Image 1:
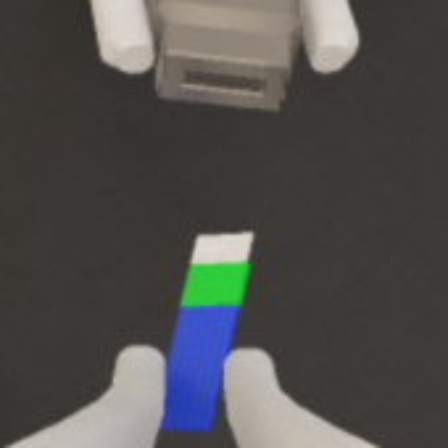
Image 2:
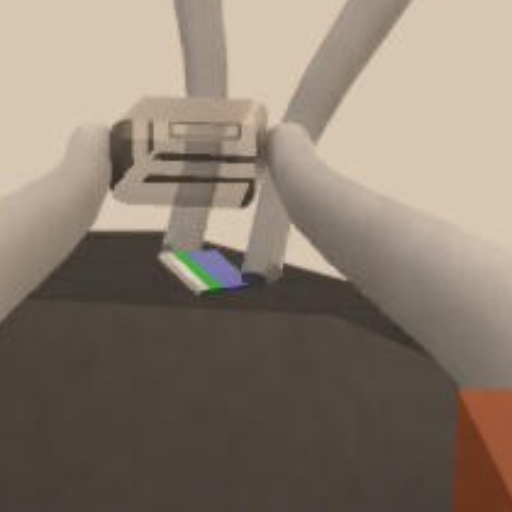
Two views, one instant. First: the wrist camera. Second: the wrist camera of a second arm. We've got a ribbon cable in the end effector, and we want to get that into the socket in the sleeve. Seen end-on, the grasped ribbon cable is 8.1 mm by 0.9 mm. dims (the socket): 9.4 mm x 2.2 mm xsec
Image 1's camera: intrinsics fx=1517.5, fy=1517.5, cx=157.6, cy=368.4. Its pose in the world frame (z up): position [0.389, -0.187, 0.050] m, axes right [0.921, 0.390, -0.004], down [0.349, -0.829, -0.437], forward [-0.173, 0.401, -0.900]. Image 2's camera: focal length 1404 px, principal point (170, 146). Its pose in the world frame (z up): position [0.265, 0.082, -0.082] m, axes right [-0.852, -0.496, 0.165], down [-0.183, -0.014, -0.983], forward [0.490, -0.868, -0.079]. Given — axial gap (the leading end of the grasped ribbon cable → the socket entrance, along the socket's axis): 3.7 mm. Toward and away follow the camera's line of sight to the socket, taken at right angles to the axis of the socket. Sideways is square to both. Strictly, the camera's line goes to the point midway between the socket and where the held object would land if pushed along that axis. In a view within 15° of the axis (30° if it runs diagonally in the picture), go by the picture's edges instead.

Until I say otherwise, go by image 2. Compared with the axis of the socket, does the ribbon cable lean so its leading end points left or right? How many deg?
left, 16 degrees
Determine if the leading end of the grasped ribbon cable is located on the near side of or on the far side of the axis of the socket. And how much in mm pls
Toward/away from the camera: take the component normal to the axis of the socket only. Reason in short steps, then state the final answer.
Image 2: leading end at (179, 273), socket at (207, 126)
Image 1: leading end at (226, 236), socket at (223, 83)
Let g be the gap along the axis, d the offset away from image 2's camera, and s the offset to the right in image 2
s ≈ 6.7 mm
In image 2 it looks -19.7 mm out along the axis: 0.25 g - 0.97 d + 0.07 s = -19.7
In image 1 it looks 19.1 mm out along the axis: 0.69 g + 0.69 d + 0.21 s = 19.1
Solving: g = 3.9 mm, d = 21.8 mm
=> far side, 21.8 mm
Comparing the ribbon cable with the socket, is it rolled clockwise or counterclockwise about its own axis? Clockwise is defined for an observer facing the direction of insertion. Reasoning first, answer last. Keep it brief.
Across its leading end, its midline runs from (159, 254) to (200, 292)
Matched to the socket, that would run from (152, 271) to (206, 276)
So it's rolled about 37° counterclockwise
=> counterclockwise
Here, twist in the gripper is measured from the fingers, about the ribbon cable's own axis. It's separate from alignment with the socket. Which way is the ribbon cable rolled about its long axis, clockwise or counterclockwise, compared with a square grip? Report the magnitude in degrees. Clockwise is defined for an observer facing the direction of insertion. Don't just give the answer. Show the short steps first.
Across its leading end, its midline runs from (159, 254) to (200, 292)
Square in the fingers, that would run from (153, 268) to (206, 279)
So it's rolled about 30° counterclockwise
=> counterclockwise, 30 degrees
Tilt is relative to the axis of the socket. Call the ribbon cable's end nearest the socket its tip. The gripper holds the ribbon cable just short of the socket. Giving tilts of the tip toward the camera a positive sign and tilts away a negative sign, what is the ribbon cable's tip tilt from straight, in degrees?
+9°
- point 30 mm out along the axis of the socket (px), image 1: (227, 285)
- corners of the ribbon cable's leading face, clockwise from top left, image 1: (197, 236), (253, 233), (256, 236), (201, 240)
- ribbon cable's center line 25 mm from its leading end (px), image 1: (183, 417)
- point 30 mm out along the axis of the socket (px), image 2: (233, 86)
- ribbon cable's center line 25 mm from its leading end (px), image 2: (230, 268)
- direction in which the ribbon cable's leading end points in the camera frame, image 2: [-0.33, -0.05, -0.94]
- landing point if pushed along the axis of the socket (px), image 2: (175, 281)
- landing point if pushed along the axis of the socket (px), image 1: (226, 214)
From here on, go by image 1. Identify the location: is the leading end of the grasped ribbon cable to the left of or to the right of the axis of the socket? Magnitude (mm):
0.0 mm
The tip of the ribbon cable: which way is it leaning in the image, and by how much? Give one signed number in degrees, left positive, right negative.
-13°
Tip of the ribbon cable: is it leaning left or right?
Right.
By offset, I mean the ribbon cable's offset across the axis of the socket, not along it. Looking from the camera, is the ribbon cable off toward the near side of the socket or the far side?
Far side
